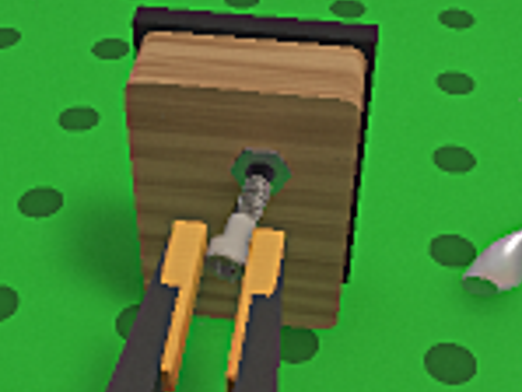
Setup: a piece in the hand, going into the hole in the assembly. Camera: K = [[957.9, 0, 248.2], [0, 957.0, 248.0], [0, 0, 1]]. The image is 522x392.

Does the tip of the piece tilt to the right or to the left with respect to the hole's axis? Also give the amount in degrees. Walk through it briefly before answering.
Tip at [258, 185]
20 mm back along its center line: [228, 255]
If it were straight, that would be at [246, 252]
The difference has a component of 16.4 px to the left
At about 5.0 px/mm, that's 16.4 / 5.0 = 3.3 mm
Its tail end leans asin(3.3 / 20) = 9° that way, so its tip points to the right
Final answer: right, 9°
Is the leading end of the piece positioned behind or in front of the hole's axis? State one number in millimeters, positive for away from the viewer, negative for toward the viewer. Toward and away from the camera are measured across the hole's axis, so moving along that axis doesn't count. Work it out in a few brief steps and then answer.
Tip at [258, 185], hole at [260, 173]
Gap along the axis ≈ 3.0 mm
Pushed straight in, it lands at [260, 176]
Its miss has a component of 3.3 px away from the viewer
Scale that way ≈ 3.47 px/mm
Offset = 3.3 / 3.47 = 1.0 mm
Final answer: 1.0
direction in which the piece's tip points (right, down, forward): [0.31, -0.74, 0.60]
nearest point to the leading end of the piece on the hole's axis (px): [258, 182]
